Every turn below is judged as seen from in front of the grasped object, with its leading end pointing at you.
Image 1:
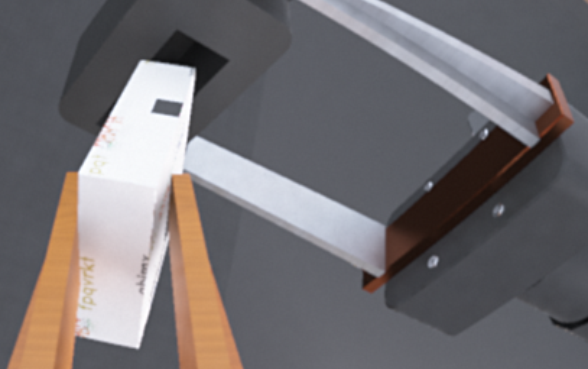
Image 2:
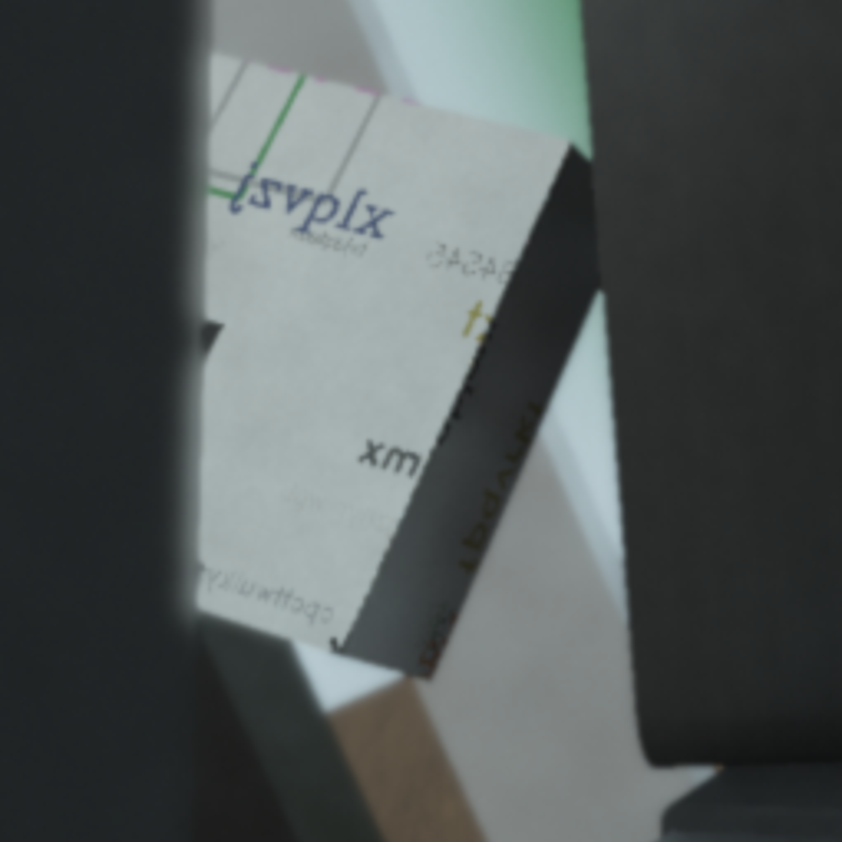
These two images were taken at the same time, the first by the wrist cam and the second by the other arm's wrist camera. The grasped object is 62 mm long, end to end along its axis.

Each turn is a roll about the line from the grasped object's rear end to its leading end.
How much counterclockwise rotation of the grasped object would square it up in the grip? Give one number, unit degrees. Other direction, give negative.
-3

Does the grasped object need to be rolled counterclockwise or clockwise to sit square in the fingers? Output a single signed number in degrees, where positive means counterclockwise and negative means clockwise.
-3
